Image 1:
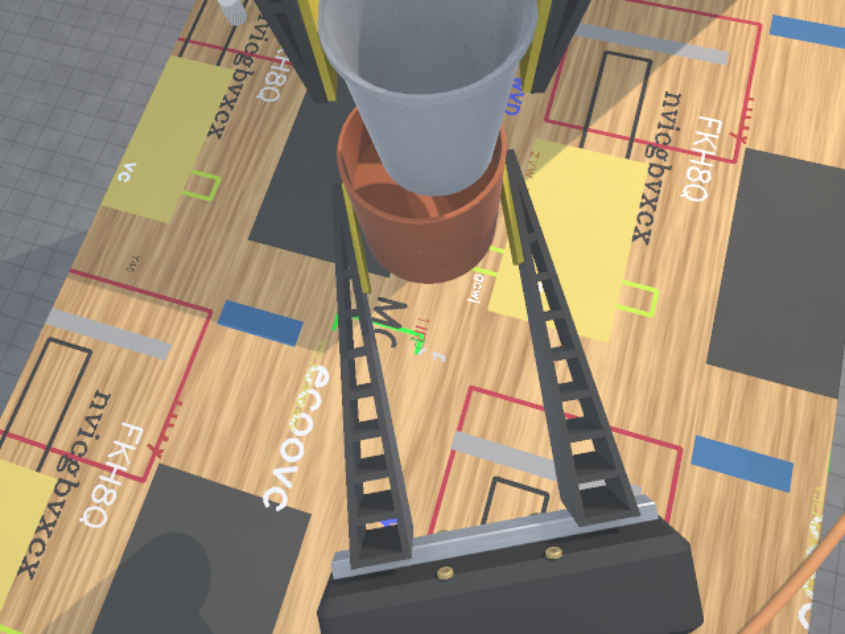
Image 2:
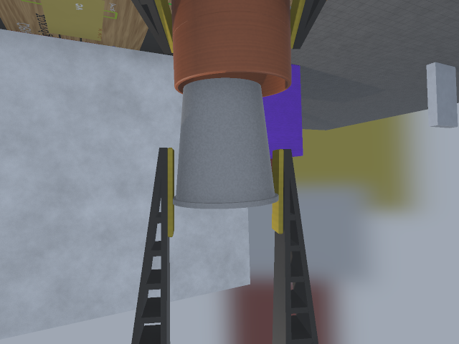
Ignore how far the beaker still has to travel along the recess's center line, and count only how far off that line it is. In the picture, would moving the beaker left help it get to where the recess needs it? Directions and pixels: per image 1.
Yes
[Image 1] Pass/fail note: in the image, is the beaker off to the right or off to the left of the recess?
Off to the right
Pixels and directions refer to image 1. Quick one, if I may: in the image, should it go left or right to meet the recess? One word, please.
left
